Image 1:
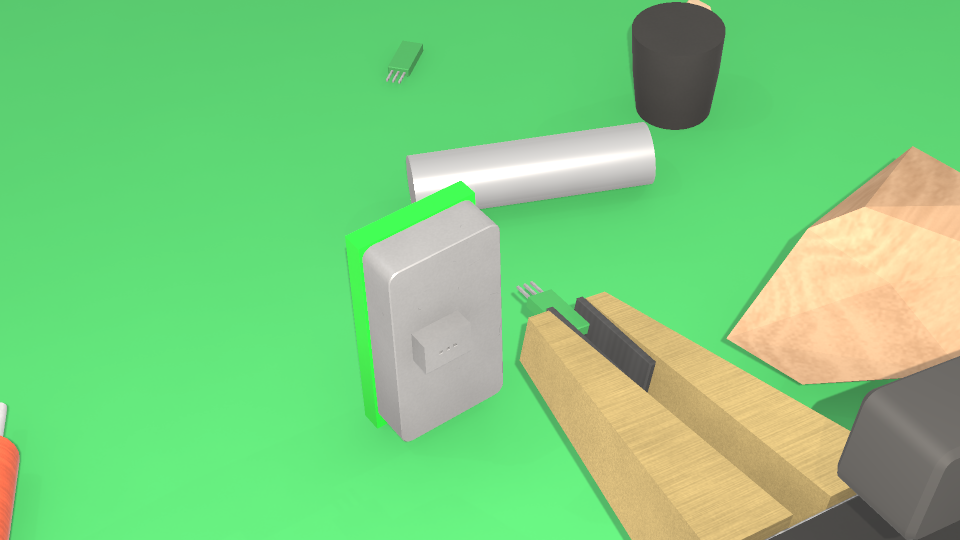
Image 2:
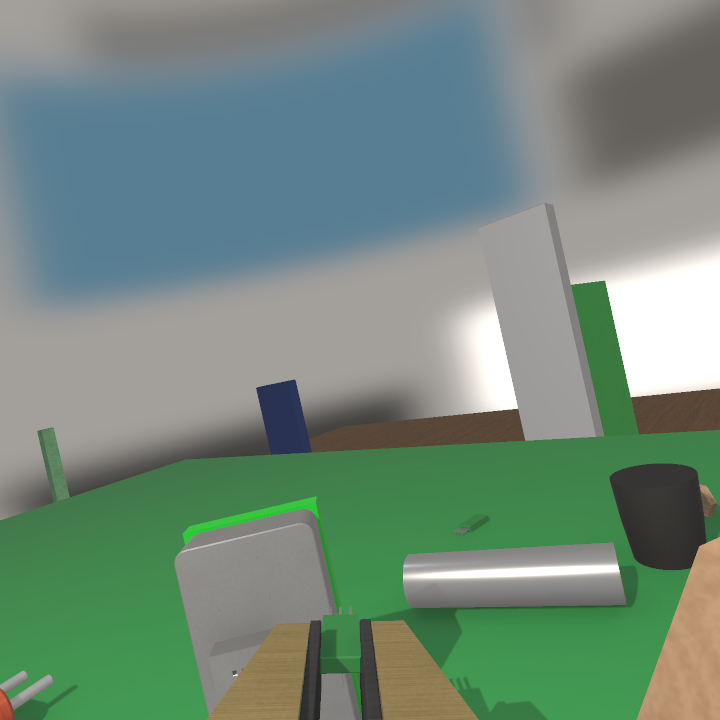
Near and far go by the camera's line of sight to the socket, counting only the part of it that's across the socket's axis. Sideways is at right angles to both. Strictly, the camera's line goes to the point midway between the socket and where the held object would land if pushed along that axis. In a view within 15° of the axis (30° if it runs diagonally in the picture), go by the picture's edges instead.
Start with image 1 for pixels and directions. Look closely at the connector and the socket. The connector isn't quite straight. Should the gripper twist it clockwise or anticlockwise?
anticlockwise
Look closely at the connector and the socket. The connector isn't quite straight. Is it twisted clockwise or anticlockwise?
clockwise
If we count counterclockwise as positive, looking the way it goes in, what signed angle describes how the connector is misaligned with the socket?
-12°
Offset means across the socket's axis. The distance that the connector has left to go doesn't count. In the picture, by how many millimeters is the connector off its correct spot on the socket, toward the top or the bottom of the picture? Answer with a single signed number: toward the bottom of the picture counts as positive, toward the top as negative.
-28.8 mm
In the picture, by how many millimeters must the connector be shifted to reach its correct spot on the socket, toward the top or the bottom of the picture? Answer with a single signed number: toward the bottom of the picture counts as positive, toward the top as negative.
+28.8 mm
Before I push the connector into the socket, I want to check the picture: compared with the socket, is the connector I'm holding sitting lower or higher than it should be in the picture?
higher
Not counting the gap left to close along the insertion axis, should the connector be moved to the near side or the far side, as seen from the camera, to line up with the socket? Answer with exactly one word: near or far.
near
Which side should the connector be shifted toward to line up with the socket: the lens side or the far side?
the lens side
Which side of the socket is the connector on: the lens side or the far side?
the far side
